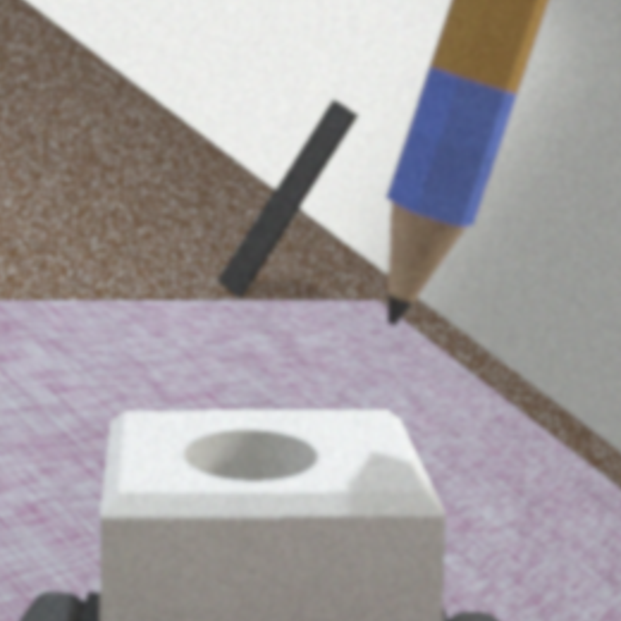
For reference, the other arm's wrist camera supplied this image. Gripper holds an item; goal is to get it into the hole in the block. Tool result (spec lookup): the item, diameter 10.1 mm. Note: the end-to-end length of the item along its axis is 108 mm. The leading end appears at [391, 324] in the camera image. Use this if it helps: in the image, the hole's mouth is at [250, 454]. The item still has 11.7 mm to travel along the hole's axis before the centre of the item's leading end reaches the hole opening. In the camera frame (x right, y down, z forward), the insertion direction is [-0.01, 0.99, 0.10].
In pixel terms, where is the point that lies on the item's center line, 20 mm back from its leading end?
[450, 149]

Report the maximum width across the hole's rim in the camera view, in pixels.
136 px

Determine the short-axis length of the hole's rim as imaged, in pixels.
53 px

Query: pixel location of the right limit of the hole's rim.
[319, 457]

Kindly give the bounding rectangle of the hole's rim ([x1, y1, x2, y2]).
[182, 429, 319, 481]

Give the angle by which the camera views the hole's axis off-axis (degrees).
68 degrees

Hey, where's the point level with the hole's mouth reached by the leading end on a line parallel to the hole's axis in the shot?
[388, 428]

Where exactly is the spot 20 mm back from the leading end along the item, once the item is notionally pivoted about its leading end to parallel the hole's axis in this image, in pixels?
[396, 141]

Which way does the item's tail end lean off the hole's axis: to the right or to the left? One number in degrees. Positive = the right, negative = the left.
17

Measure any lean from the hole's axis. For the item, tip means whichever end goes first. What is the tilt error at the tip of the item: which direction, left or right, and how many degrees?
Left, 17°

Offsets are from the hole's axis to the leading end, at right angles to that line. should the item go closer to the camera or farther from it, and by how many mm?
closer to the camera, 9 mm

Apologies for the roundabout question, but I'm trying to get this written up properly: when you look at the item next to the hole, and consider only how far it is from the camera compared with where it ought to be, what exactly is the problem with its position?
It's too far from the camera

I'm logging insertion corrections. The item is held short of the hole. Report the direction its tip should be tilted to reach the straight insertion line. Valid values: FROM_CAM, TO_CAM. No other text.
FROM_CAM

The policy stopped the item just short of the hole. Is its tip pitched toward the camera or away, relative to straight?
Its tip is pitched toward the camera.
